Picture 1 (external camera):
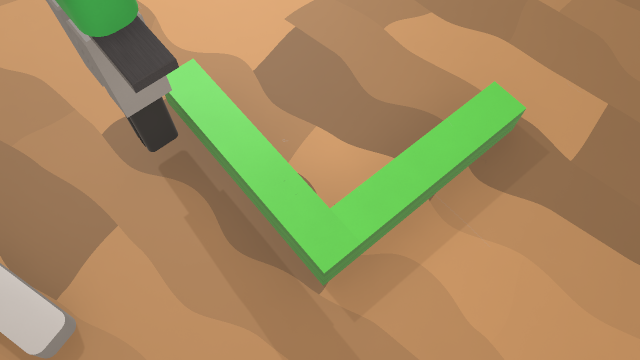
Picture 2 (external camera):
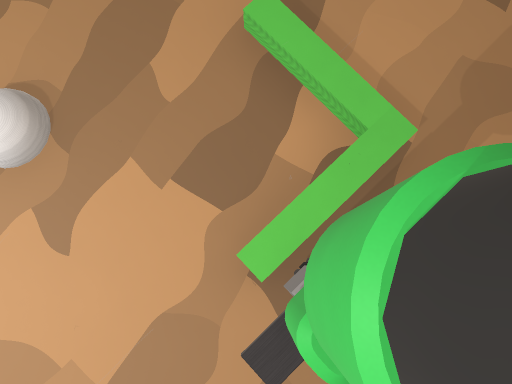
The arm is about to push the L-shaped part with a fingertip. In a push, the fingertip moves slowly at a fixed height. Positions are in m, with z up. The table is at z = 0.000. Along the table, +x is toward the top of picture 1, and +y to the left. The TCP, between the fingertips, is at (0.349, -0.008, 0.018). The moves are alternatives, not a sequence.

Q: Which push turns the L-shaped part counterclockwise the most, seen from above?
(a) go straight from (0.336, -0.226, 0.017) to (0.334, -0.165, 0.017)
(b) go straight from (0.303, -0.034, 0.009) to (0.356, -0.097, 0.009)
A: (a)

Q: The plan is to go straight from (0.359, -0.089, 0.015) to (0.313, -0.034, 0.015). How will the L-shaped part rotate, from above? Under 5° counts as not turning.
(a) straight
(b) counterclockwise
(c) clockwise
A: b

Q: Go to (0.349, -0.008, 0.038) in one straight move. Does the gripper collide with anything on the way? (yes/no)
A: no

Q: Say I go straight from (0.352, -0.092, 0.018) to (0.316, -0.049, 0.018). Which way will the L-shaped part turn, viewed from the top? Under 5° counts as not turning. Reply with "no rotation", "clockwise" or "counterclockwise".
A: counterclockwise

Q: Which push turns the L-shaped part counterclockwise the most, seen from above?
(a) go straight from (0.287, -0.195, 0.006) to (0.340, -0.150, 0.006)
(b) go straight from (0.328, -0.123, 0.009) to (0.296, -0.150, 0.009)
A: (a)

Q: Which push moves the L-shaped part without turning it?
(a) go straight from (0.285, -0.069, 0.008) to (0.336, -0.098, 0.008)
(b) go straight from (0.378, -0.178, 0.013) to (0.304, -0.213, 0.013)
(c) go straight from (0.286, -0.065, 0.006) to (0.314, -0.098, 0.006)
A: (c)

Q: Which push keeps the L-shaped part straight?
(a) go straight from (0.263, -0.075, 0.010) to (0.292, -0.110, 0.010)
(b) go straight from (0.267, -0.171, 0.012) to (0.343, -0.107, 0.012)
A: (b)

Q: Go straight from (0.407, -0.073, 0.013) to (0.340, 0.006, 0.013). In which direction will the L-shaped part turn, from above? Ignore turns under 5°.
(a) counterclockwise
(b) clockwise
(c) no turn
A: a

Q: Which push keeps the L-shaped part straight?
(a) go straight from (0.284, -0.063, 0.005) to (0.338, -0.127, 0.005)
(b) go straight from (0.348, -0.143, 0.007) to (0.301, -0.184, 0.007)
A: (a)
